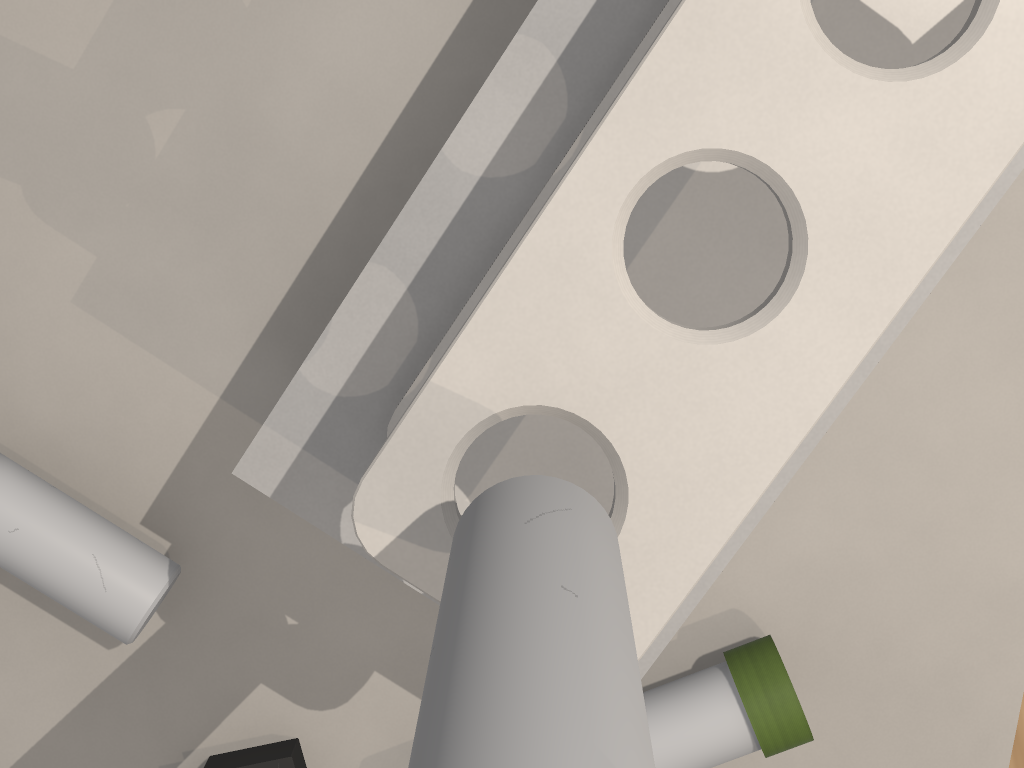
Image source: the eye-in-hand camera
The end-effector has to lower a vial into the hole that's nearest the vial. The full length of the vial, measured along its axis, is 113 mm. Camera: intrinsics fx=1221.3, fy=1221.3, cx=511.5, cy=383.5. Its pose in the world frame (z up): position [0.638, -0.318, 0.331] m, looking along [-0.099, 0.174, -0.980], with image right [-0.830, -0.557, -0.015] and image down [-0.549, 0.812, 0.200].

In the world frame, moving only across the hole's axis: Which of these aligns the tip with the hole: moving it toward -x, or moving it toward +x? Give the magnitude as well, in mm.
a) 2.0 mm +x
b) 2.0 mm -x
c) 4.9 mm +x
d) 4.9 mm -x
a
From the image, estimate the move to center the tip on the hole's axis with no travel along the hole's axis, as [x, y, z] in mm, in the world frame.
[2.0, -2.8, 0.0]
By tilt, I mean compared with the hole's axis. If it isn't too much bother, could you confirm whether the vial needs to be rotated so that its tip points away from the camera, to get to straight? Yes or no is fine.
Yes
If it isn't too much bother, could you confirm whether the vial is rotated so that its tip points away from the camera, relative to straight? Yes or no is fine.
No
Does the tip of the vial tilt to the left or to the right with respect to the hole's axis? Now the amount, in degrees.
1 degree right
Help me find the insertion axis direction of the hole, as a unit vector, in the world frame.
[0.00, 0.00, -1.00]
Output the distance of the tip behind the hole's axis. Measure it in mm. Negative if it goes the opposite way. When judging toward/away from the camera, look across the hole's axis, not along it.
+3.4
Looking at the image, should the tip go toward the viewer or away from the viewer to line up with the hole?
toward
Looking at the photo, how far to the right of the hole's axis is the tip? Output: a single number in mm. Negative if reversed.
0.0
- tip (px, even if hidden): x=535, y=552
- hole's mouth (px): x=534, y=496
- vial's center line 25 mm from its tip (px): x=534, y=624
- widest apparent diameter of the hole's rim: 163 px
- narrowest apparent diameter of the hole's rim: 156 px
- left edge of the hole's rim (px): x=453, y=497
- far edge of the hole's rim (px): x=535, y=574
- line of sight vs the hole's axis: 17 degrees
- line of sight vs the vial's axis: 22 degrees
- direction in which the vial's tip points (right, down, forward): [0.02, -0.24, 0.97]
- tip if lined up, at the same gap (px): x=534, y=530
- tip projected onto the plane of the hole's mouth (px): x=535, y=516
